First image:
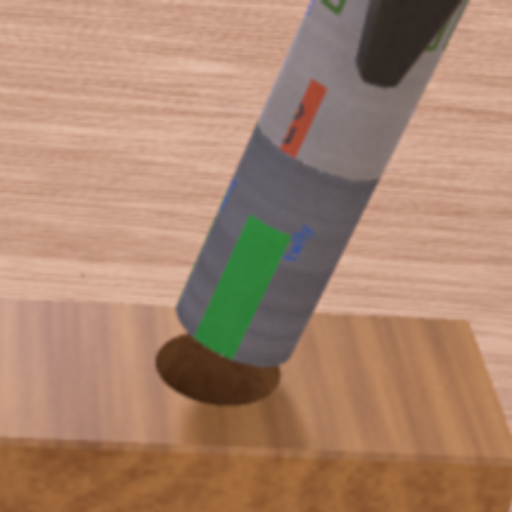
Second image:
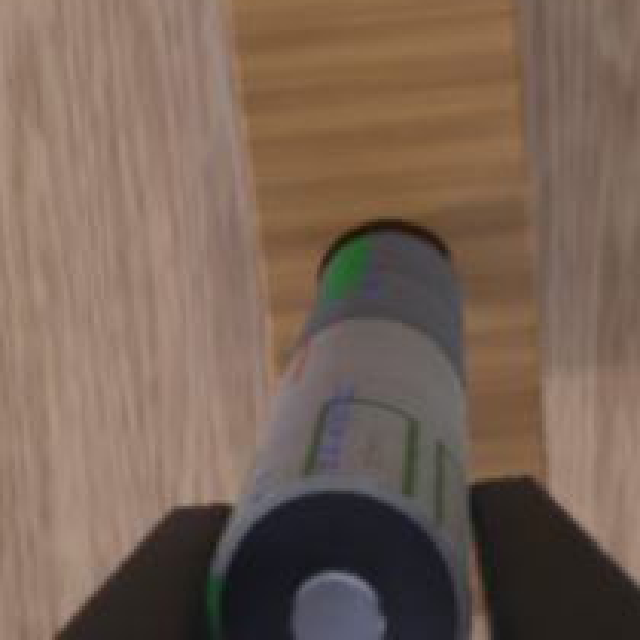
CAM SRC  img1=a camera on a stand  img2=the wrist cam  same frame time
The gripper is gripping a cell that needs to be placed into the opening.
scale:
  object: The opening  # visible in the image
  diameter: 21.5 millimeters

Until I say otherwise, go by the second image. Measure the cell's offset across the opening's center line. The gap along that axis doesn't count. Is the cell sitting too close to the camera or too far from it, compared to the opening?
Too close

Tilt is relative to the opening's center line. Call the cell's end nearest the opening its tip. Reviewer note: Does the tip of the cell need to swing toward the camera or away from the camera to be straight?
The tip needs to swing 15° toward the camera.

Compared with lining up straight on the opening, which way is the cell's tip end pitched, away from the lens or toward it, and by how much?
Away from the lens, 15°

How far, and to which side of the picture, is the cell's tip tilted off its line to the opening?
5° to the right
